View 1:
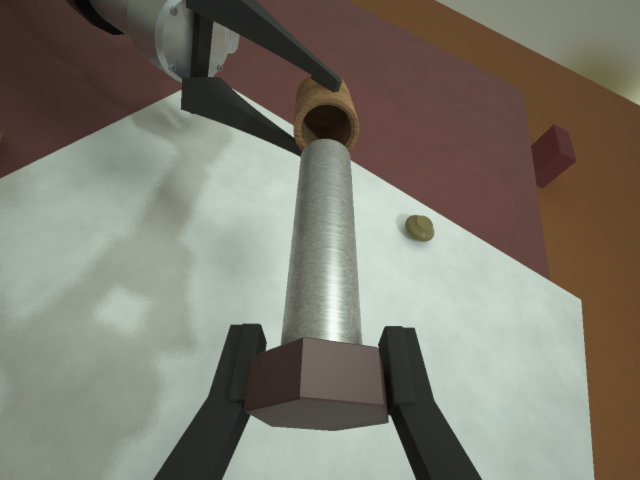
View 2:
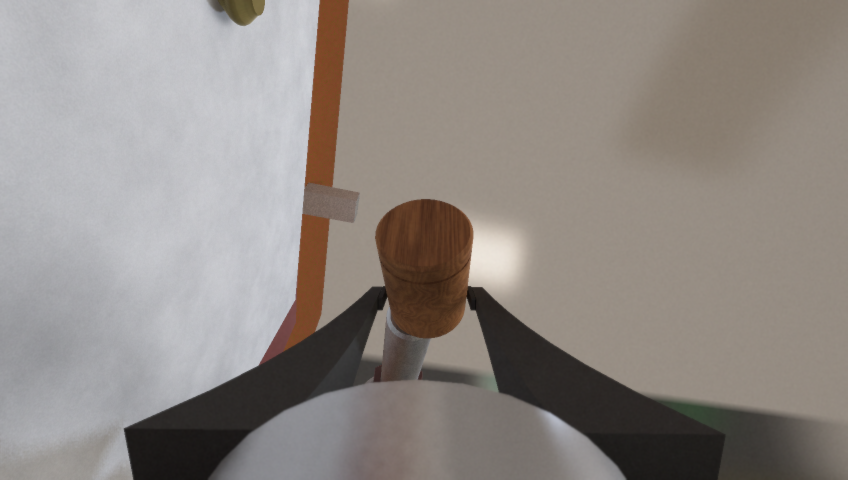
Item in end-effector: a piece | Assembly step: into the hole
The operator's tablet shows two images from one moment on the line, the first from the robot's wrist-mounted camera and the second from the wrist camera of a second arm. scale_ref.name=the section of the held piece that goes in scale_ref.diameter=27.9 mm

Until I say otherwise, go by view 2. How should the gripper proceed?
Swing the piece's rear end 9 degrees right, pivoting on its tip. Shift the piece 9 mm right and 3 mm toward the camera. Then slide it straight in.
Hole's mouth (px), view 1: [326, 131]
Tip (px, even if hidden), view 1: [325, 158]
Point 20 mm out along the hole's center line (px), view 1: [328, 146]
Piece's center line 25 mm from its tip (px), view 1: [325, 188]
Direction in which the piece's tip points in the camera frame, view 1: [0.01, -0.76, 0.65]
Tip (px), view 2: [411, 315]
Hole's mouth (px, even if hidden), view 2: [427, 303]
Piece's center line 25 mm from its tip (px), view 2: [407, 335]
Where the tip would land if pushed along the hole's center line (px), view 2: [410, 300]
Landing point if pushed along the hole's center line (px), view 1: [324, 146]
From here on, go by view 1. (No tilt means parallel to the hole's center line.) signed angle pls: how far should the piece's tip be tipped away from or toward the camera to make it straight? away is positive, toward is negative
+8°
